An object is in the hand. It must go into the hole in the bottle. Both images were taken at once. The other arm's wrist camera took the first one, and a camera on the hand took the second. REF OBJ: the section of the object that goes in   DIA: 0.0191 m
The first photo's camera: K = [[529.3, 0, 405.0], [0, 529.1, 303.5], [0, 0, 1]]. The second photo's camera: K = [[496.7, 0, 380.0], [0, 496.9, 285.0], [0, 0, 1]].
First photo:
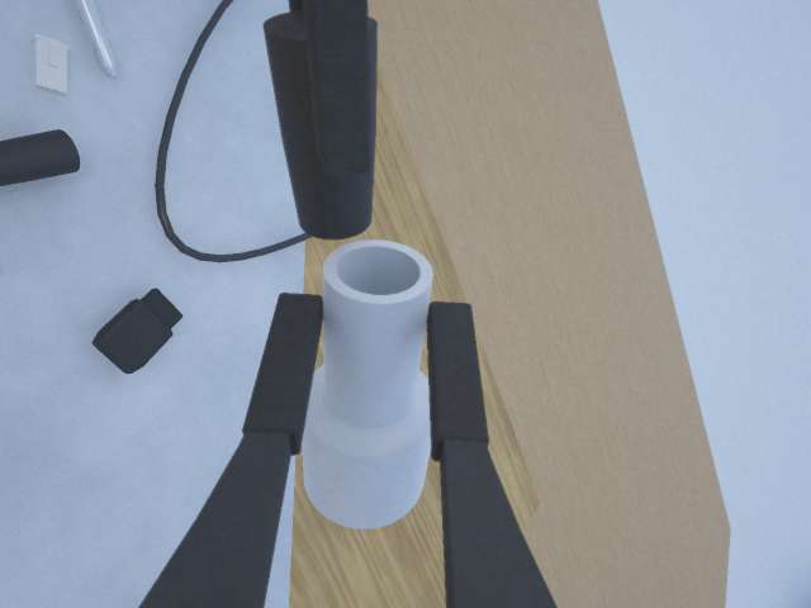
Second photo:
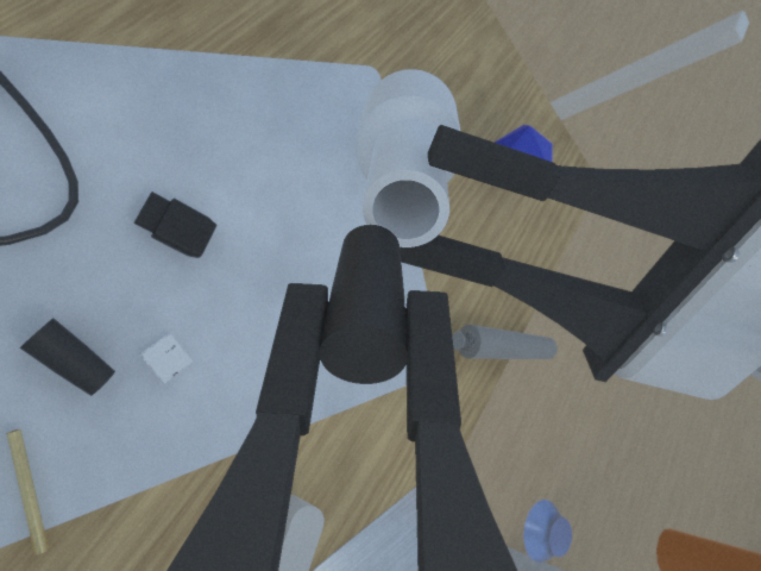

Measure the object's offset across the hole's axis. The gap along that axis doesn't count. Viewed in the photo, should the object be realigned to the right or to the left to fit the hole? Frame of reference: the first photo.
Right
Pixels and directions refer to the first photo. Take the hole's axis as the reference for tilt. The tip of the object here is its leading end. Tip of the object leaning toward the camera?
No
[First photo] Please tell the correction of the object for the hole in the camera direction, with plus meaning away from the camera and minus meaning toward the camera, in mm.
-7.1 mm
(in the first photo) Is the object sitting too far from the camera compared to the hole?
Yes
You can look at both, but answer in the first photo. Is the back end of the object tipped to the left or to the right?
left
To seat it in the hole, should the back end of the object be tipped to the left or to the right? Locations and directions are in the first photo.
right
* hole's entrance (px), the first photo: (378, 269)
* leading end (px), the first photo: (335, 219)
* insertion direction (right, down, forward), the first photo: [-0.09, 0.78, 0.62]
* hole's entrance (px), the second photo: (405, 210)
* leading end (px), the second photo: (371, 248)
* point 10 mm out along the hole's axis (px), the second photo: (404, 228)
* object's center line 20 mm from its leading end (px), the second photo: (367, 295)
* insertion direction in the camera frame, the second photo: [0.06, -0.60, 0.80]
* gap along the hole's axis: 8.5 mm
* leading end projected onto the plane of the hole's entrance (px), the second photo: (373, 233)
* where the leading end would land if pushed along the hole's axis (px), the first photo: (335, 250)
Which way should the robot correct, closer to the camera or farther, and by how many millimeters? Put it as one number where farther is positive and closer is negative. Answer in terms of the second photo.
-8.7 mm
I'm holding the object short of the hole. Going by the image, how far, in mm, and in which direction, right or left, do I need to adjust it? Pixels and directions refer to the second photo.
9.0 mm, right
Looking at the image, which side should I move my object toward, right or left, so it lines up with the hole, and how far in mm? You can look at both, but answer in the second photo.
Right, 9.0 mm
